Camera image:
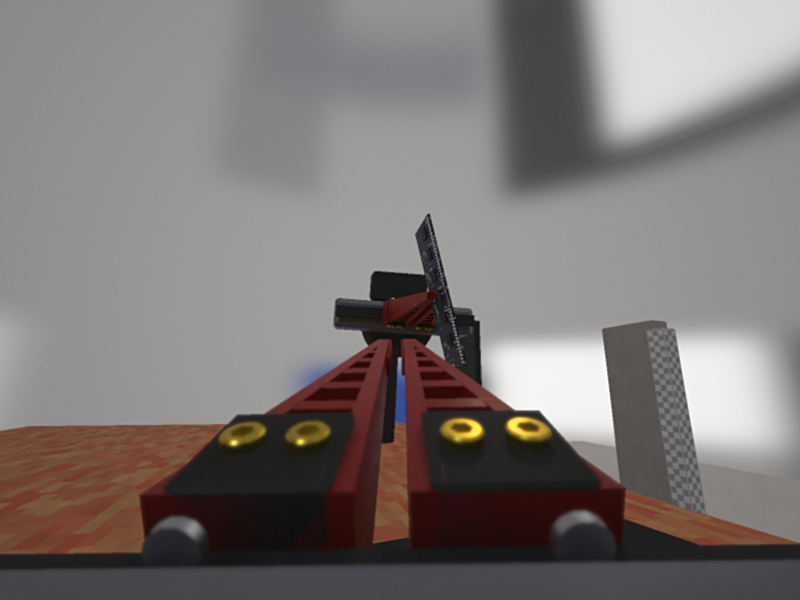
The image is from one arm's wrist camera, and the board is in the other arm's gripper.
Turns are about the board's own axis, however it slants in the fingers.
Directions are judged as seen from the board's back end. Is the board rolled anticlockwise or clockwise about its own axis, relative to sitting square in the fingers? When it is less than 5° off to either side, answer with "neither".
clockwise
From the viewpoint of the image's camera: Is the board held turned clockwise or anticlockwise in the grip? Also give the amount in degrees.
anticlockwise, 16°
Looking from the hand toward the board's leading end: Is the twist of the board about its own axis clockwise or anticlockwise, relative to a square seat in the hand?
clockwise
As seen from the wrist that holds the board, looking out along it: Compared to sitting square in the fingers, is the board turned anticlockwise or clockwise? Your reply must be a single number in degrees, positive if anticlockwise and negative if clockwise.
-16
